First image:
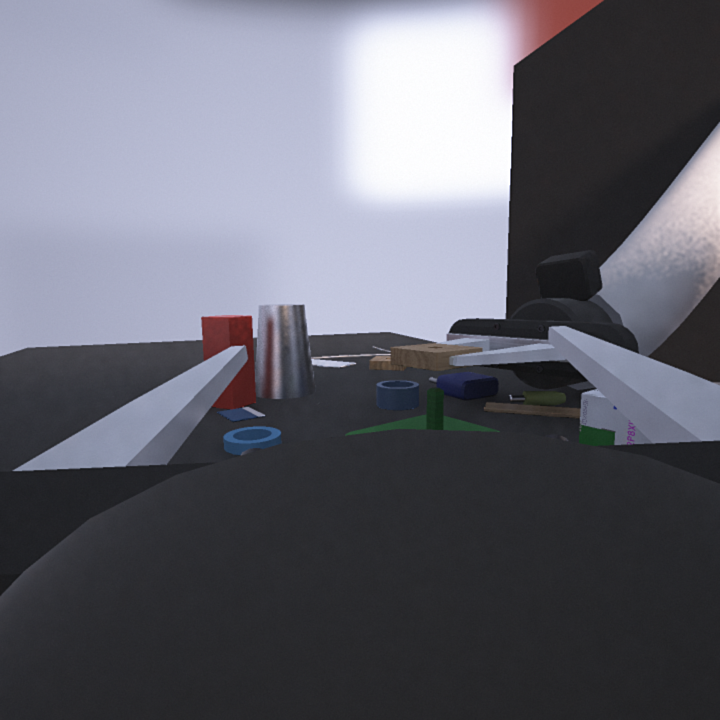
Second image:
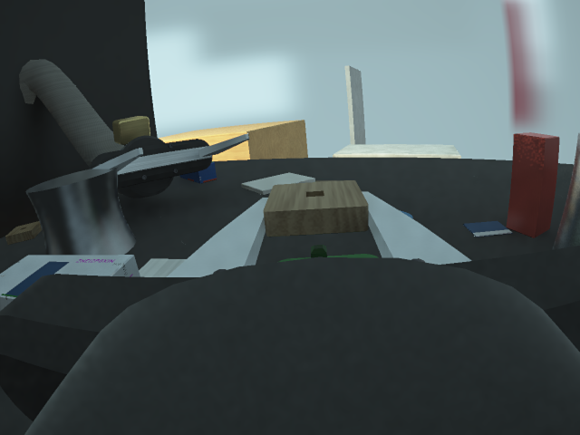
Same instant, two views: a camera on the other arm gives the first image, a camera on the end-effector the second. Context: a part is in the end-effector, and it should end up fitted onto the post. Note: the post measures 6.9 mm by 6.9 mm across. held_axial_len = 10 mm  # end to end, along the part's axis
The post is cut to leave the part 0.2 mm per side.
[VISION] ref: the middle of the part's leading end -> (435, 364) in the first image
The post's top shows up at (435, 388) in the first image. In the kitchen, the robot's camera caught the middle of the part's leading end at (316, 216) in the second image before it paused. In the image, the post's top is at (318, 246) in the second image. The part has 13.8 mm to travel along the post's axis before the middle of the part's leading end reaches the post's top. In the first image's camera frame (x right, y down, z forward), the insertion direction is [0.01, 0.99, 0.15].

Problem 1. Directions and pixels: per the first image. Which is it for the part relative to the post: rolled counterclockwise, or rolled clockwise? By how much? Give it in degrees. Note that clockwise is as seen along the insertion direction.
counterclockwise, 1 degree
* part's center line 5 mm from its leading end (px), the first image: (435, 355)
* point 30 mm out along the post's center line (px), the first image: (435, 336)
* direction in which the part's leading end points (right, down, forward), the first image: [0.01, 0.99, 0.13]
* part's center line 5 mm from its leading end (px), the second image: (315, 205)
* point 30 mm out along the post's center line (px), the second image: (313, 178)
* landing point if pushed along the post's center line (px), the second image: (318, 246)
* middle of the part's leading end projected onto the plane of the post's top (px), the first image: (435, 388)

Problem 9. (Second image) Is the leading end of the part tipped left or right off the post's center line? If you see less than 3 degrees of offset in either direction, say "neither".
neither
